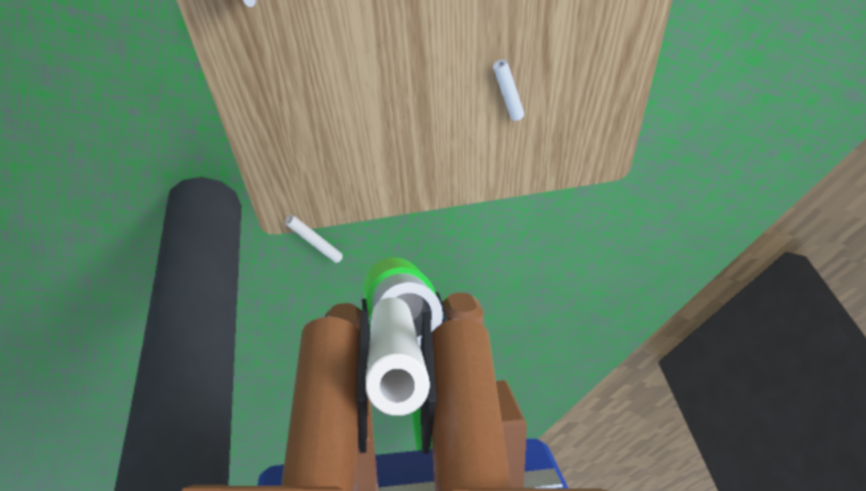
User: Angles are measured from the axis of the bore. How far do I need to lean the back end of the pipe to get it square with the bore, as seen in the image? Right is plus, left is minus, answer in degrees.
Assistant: 3°
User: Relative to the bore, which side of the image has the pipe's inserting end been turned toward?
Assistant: Right
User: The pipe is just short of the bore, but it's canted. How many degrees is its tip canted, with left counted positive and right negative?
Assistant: -3°
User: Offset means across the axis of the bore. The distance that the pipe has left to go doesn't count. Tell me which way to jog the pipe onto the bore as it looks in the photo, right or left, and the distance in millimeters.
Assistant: Right, 4.5 millimeters
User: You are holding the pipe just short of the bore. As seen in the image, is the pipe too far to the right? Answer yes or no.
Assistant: No
